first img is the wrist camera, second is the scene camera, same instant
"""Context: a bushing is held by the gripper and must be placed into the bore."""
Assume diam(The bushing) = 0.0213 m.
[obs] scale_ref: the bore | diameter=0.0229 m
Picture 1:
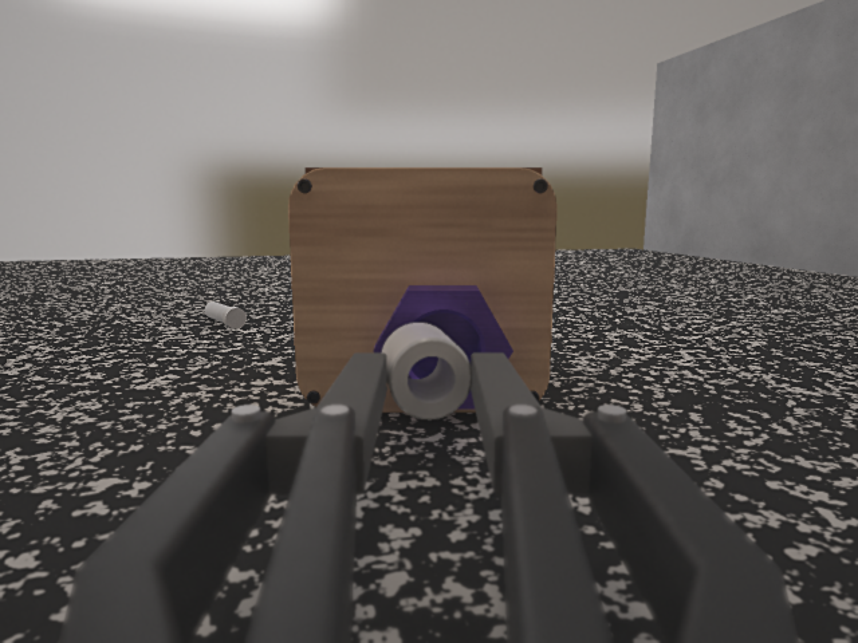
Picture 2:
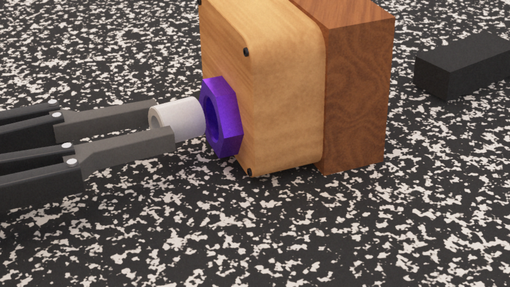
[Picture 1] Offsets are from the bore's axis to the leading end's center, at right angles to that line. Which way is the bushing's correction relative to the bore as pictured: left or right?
Right
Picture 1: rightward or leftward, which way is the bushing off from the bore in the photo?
leftward
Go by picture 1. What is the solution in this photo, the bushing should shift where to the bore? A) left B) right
B
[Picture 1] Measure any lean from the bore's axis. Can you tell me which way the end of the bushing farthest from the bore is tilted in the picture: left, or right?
Right
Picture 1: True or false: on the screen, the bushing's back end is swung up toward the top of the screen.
True
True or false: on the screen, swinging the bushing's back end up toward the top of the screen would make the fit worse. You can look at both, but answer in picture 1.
True
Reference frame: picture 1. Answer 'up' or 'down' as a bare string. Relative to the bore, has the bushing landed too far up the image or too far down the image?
down
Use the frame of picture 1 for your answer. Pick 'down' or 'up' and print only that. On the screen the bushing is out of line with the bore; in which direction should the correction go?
up
